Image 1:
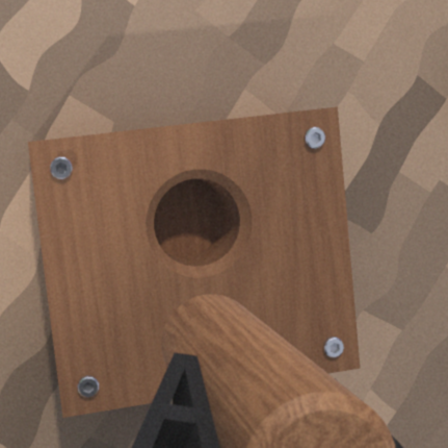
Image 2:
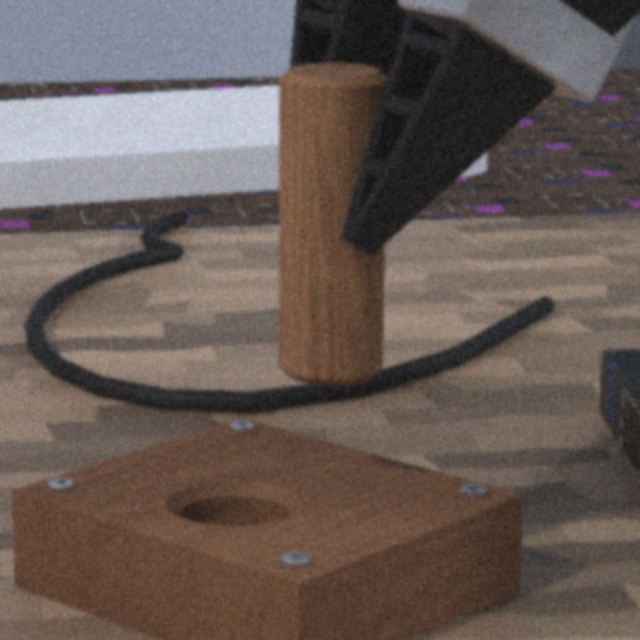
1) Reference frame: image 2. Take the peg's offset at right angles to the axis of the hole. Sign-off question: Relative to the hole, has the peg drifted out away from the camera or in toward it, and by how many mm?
Out away from the camera, 9.6 mm
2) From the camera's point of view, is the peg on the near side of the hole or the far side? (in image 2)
The far side.
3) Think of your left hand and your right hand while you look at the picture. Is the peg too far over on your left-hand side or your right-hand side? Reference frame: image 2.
It's too far over on the right-hand side.
